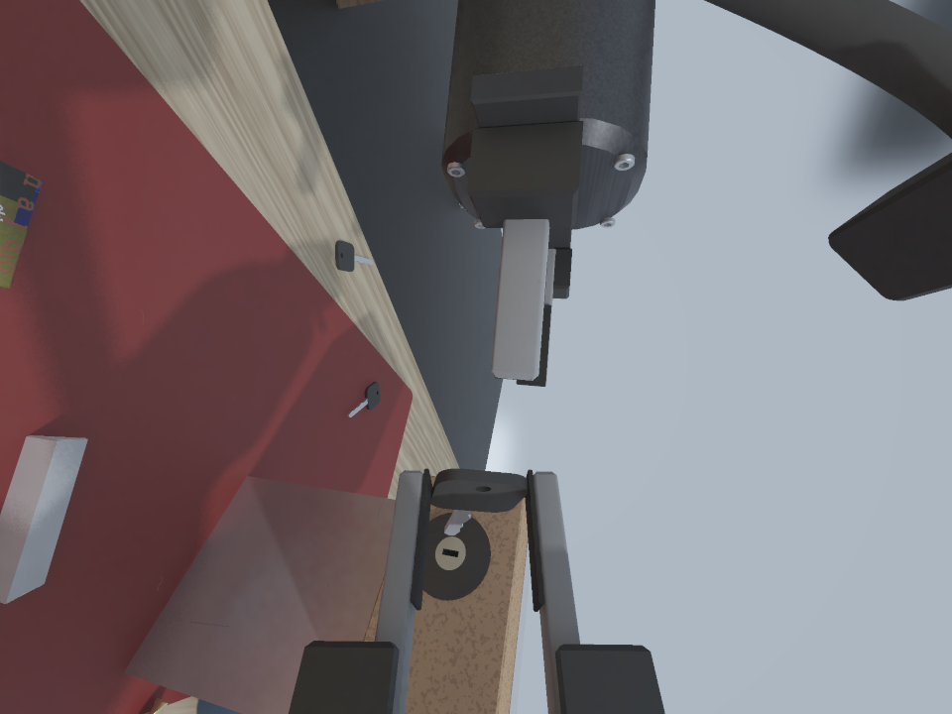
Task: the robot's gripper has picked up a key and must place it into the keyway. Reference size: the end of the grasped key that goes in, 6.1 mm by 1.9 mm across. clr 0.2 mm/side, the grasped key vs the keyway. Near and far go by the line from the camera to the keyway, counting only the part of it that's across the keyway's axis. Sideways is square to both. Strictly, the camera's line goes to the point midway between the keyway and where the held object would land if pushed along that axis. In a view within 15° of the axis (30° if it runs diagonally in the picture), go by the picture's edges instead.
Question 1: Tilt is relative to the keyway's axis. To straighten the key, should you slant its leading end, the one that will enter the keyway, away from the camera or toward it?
toward
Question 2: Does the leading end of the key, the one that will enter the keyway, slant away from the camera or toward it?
away
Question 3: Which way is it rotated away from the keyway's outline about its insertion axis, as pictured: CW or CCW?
CCW
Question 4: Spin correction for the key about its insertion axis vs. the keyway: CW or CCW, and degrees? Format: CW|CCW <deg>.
CW 11
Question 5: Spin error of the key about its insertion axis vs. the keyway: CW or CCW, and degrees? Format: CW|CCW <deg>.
CCW 11
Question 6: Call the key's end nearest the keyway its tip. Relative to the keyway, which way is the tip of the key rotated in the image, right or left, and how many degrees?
Left, 14 degrees
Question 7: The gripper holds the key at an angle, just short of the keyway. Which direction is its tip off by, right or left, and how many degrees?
Left, 14 degrees
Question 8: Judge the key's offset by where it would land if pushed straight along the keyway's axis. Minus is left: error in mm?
4.1 mm
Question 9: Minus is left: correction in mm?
-4.1 mm
